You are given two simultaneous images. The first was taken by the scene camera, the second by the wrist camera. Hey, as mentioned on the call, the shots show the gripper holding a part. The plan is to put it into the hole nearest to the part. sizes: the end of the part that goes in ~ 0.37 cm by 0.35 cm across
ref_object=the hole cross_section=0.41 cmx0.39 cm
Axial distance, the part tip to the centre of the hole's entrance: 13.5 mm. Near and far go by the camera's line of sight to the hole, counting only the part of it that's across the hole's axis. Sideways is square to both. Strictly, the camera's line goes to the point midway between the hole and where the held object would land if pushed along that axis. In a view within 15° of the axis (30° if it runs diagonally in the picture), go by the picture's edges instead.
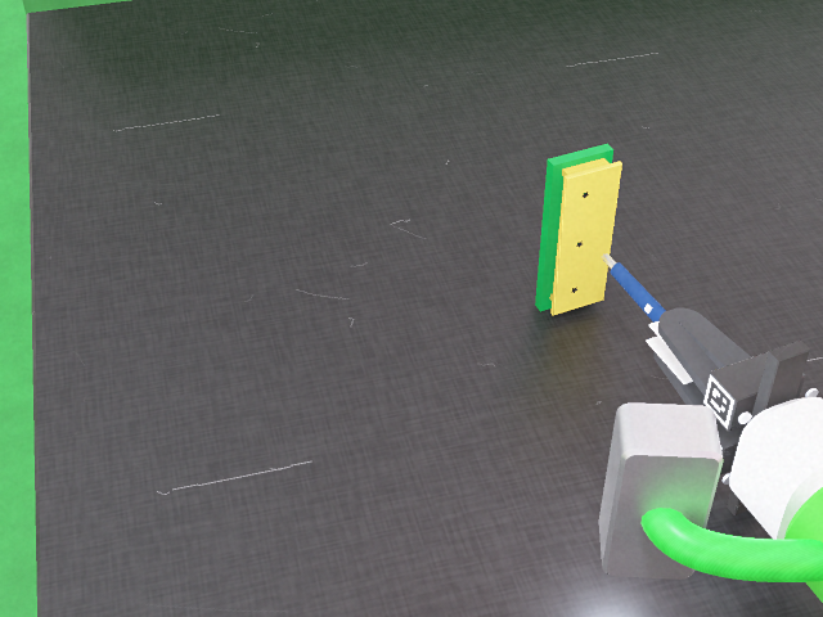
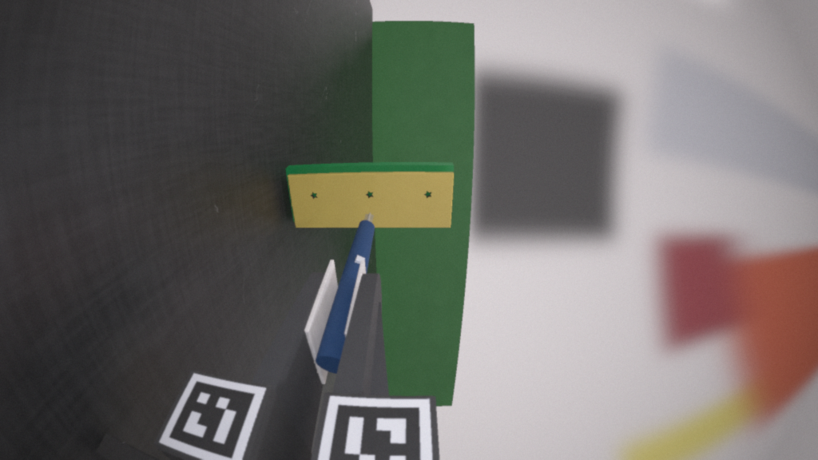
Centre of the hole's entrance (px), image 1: (579, 244)
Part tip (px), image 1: (604, 256)
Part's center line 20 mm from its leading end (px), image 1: (627, 281)
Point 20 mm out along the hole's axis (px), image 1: (602, 269)
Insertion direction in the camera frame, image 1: [-0.40, -0.60, 0.69]
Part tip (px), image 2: (369, 215)
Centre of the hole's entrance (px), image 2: (369, 194)
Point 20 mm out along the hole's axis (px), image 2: (364, 211)
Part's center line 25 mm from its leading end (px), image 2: (362, 243)
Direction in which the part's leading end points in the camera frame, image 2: [0.00, -0.46, 0.89]
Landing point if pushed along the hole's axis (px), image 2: (372, 203)
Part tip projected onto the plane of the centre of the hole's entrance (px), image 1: (588, 239)
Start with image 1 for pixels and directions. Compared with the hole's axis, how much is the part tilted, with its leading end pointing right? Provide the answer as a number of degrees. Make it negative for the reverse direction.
0
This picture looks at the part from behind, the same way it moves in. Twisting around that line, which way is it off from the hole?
Clockwise.
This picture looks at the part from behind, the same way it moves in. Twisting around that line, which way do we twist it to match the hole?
Counterclockwise.
